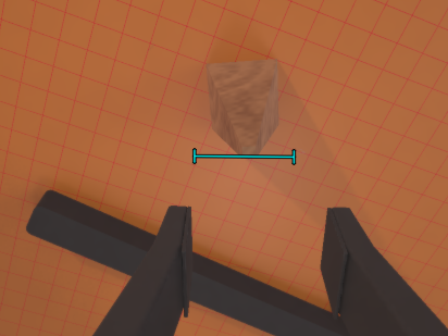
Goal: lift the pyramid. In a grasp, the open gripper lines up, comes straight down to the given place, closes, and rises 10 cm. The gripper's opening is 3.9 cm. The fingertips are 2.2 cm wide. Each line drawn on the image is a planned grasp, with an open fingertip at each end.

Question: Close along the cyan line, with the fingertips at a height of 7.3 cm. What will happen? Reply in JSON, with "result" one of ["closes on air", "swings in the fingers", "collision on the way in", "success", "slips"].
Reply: {"result": "closes on air"}
